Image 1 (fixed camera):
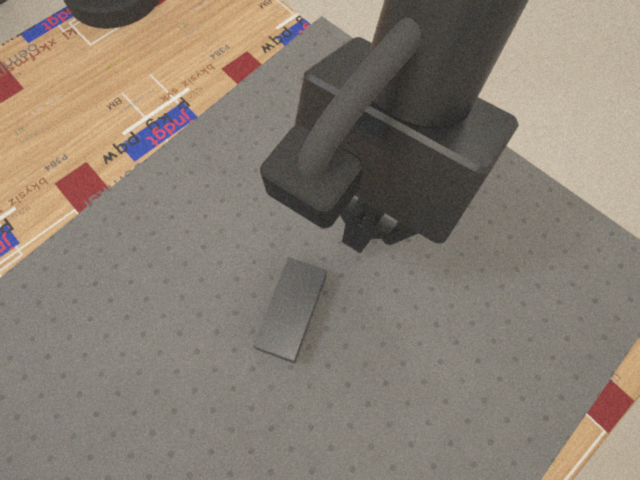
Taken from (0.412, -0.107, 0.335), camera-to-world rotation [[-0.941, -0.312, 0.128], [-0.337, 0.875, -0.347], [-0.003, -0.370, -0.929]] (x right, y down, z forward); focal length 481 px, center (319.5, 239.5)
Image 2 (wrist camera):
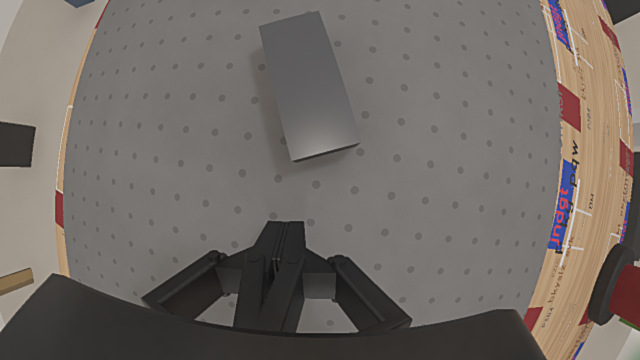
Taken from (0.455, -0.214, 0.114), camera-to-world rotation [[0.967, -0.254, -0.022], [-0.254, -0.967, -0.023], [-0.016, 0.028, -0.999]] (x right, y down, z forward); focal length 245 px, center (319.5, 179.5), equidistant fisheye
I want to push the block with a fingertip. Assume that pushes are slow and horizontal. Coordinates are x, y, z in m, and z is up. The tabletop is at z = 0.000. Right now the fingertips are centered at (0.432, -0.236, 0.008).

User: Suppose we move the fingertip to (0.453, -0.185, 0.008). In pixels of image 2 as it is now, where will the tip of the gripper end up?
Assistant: (303, 111)

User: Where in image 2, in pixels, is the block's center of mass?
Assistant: (307, 83)

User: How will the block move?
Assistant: It slides along with almost no turn.
